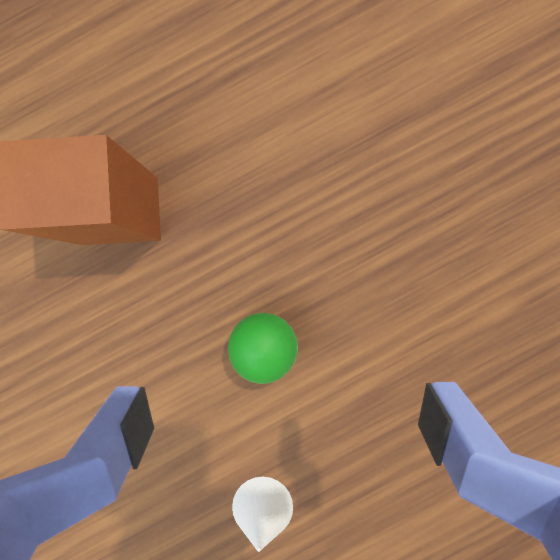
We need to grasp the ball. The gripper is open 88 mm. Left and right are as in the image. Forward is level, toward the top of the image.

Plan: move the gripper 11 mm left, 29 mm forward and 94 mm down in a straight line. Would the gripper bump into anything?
No.
